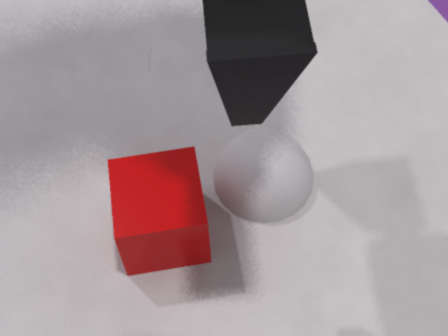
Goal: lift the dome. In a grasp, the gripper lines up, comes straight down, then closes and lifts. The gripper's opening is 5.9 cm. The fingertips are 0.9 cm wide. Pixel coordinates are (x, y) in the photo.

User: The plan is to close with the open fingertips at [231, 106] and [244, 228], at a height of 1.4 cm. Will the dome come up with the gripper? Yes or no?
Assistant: No
